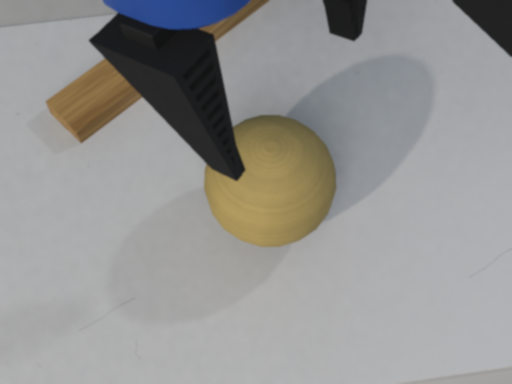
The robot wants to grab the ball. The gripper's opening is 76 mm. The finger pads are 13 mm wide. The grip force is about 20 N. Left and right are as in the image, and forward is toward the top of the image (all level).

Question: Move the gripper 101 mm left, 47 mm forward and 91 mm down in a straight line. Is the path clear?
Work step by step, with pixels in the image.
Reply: Path of the gripper's tip: [290, 98] to [95, 123]
Height above the table: 118 mm to 27 mm
Nothing is in the way.
Answer: Yes
